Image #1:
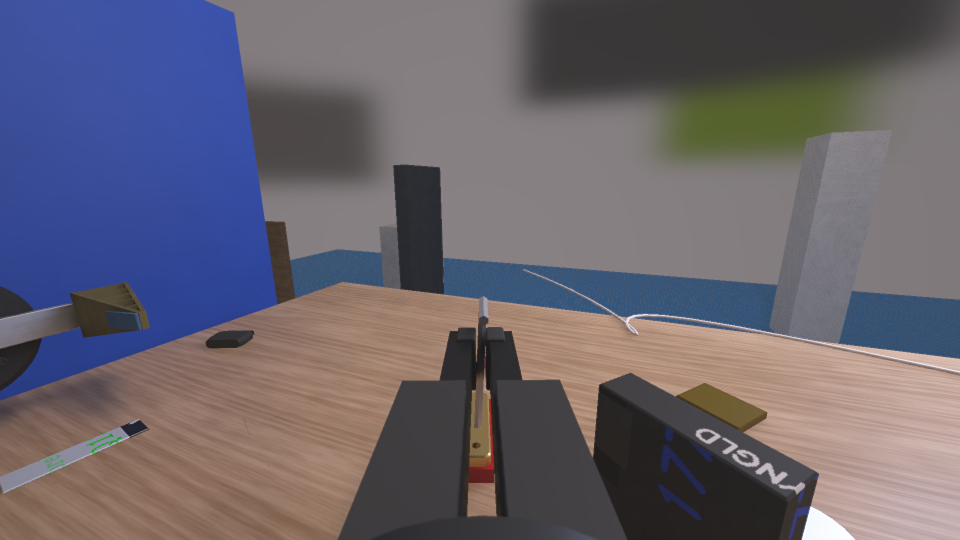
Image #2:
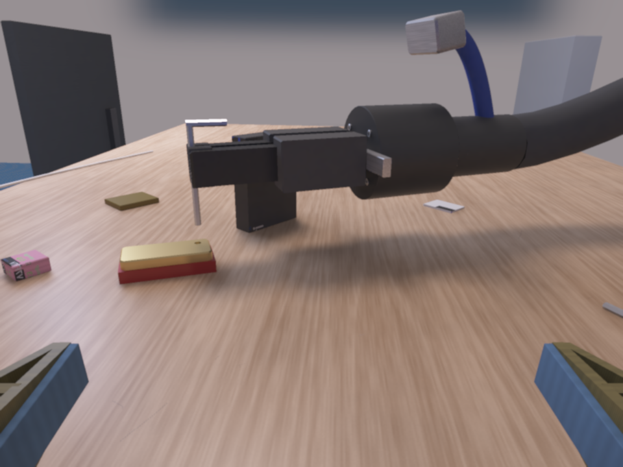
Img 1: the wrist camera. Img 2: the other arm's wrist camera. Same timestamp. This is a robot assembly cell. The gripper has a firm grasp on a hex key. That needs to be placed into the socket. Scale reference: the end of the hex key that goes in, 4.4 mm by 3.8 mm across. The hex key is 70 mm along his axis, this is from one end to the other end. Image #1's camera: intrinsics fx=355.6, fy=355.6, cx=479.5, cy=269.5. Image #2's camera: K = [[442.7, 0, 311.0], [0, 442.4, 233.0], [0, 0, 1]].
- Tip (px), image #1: (477, 426)
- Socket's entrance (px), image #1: (476, 445)
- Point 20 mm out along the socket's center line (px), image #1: (475, 412)
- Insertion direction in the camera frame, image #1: [0.01, 0.97, 0.24]
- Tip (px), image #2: (198, 225)
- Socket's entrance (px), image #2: (197, 242)
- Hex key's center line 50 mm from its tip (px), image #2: (191, 151)
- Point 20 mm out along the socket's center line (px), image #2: (195, 215)
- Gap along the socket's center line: 12.6 mm
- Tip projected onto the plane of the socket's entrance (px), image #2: (199, 242)
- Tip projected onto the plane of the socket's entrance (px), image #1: (478, 447)
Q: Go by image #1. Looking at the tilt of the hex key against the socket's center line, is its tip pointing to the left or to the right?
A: Left
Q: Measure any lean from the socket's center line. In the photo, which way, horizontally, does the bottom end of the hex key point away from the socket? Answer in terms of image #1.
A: Left
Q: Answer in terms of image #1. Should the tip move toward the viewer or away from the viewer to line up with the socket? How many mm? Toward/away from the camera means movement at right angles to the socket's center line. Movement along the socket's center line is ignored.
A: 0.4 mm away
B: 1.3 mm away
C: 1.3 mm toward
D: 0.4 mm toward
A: B
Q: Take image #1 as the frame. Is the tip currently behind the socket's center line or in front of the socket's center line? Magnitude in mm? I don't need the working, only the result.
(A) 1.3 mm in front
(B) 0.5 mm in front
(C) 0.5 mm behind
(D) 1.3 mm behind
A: A
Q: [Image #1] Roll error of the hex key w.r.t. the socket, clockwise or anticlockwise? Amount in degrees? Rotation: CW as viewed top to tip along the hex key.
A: Can't tell exactly from this view: somewhere between 24° clockwise and 13° anticlockwise. A closer look or another angle would help.
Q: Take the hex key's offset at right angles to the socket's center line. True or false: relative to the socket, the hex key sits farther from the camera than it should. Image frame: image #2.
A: True
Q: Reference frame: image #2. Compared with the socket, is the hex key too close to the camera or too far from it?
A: Too far
